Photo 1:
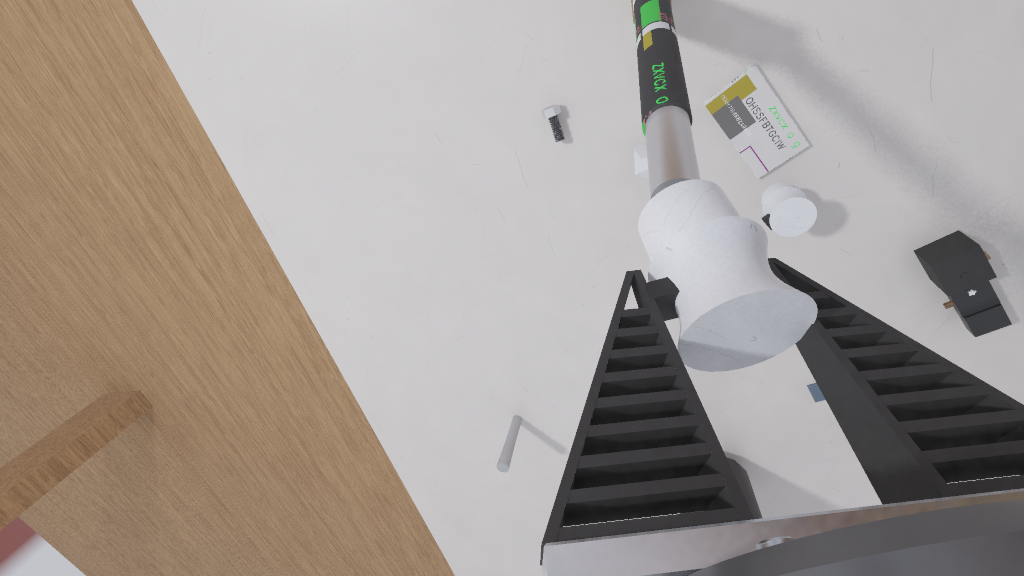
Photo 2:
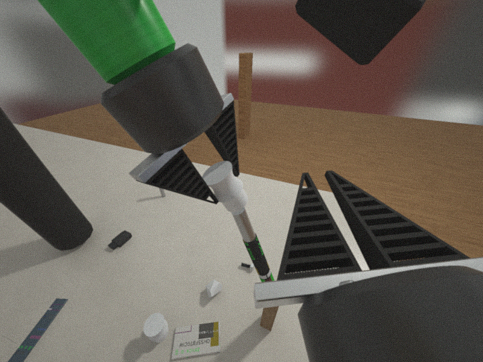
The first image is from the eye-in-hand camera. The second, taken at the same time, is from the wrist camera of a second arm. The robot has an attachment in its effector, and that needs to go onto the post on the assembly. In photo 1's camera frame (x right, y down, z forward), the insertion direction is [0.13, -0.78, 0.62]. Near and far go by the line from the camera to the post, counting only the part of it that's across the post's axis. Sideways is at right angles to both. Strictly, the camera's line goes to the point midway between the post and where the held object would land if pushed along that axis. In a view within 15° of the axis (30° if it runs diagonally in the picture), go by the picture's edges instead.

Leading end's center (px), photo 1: (681, 215)
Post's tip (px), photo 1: (676, 198)
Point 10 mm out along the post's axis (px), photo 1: (679, 222)
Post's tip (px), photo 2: (238, 210)
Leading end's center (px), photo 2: (236, 202)
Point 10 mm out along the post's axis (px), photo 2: (234, 202)
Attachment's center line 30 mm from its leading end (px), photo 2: (221, 180)
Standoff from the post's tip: 10 mm
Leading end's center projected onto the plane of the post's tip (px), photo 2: (240, 210)
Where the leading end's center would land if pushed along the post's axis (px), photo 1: (678, 190)

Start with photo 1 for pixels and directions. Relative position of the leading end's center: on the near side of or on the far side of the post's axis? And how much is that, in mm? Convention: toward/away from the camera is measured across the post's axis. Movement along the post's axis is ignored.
Near side, 3 mm

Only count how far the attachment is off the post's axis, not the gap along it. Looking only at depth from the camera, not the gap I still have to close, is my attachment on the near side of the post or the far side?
It's on the near side.

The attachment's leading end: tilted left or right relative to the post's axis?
Left

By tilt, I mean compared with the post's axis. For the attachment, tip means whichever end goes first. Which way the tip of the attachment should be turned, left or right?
It should be turned to the right.

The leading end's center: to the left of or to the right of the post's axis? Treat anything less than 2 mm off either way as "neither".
neither

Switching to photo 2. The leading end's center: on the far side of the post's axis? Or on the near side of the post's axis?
Near side

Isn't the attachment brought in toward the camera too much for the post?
Yes
